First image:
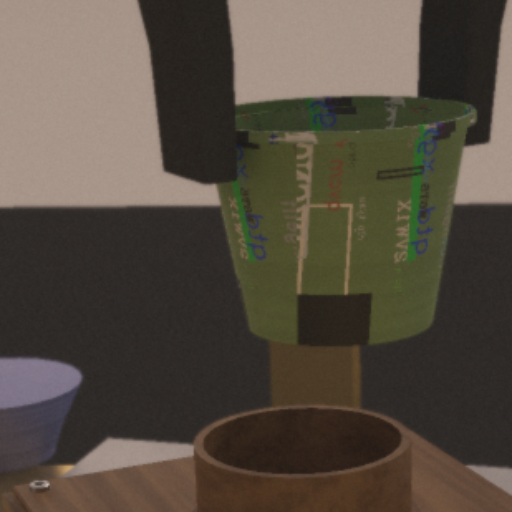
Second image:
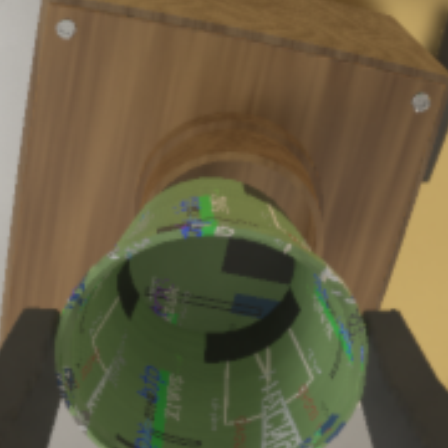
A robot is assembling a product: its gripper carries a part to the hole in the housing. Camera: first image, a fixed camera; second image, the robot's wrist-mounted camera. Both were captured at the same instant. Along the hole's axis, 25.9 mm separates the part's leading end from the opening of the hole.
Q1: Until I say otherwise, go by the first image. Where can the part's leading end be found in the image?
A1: [339, 321]

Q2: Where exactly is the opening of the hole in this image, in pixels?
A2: [302, 439]

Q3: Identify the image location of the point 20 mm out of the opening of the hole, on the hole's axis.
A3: [299, 345]

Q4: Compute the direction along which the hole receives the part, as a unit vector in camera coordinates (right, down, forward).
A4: [0.03, 0.94, 0.35]

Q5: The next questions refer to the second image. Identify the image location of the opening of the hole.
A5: [230, 240]

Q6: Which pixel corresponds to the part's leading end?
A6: [212, 259]

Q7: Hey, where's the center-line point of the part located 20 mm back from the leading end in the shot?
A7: [211, 308]

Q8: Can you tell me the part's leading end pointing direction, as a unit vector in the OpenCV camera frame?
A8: [0.02, -0.44, 0.90]

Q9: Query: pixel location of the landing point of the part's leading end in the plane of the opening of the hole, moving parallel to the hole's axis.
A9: [212, 209]

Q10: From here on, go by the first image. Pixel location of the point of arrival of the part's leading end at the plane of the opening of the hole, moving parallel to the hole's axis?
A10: [342, 444]

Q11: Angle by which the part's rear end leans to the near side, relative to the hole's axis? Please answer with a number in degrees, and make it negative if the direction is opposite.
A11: 0

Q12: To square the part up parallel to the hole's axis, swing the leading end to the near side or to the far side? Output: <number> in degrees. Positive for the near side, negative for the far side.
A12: 0

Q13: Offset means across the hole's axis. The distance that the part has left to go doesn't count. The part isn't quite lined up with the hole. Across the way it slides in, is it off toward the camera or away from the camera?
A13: toward

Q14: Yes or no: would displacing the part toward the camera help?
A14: No

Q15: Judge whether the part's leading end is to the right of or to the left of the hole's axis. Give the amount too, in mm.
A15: 8.2 mm right

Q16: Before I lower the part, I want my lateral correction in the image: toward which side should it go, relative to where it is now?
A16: The left.

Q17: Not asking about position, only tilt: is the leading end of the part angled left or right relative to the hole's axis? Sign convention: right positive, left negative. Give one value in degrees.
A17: 0
